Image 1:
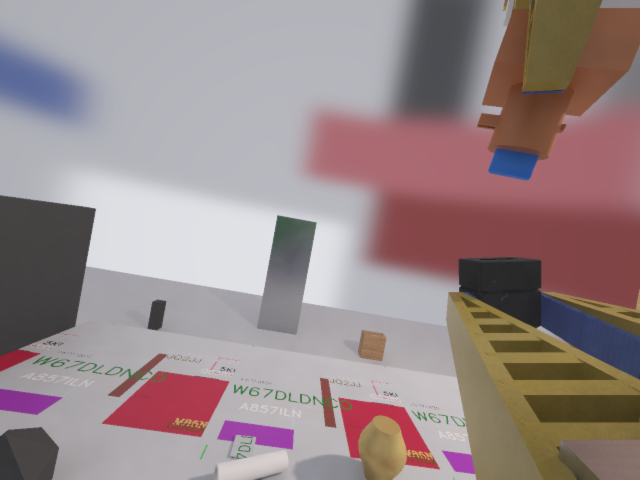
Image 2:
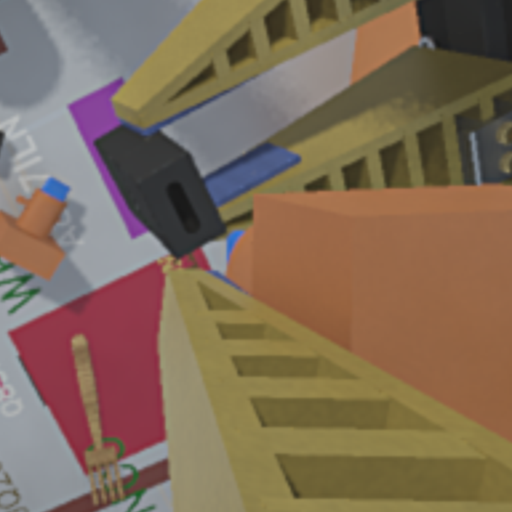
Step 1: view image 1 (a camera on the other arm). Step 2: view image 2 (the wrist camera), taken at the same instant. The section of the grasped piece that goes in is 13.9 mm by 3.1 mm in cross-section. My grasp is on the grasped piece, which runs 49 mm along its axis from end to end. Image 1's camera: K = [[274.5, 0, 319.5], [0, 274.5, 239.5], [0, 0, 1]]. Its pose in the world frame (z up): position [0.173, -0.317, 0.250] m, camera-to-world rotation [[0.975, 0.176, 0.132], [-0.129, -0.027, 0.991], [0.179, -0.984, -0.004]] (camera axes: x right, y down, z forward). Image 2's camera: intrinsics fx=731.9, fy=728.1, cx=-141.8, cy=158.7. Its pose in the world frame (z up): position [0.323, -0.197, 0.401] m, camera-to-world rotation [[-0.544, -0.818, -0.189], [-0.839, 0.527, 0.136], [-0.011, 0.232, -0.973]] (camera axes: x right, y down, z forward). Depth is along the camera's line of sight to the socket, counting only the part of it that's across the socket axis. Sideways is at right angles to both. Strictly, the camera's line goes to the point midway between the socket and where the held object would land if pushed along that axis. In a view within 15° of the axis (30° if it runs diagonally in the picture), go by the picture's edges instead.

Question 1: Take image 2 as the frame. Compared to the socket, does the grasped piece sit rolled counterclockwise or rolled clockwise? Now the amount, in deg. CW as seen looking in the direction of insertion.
31° clockwise
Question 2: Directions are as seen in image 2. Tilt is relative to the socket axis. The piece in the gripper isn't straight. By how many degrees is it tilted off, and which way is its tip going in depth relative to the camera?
16°, tip away from the camera
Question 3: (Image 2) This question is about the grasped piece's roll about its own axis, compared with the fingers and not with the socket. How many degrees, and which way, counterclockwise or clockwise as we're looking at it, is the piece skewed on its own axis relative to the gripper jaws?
3 degrees counterclockwise
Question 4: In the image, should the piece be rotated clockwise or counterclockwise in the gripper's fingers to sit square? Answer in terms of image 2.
clockwise
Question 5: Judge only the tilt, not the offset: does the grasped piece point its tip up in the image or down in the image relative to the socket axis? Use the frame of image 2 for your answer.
down
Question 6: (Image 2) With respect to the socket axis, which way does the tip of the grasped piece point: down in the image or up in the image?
down
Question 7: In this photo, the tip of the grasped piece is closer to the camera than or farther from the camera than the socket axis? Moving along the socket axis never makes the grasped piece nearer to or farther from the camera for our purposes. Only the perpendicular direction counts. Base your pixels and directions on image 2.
closer
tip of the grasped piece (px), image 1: (507, 175)
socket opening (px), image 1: (498, 259)
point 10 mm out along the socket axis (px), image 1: (498, 231)
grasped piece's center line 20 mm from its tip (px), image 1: (528, 122)
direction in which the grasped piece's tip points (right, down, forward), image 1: [-0.30, 0.95, 0.10]
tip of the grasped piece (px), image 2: (235, 270)
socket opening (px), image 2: (183, 208)
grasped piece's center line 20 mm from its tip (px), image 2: (312, 303)
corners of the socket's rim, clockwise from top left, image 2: (163, 187), (178, 178), (203, 228), (188, 236)
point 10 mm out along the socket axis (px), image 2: (209, 231)
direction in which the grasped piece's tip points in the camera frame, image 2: [-0.02, -0.08, 1.00]
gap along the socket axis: 30.6 mm
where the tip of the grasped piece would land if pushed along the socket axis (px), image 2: (150, 191)
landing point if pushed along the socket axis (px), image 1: (507, 257)
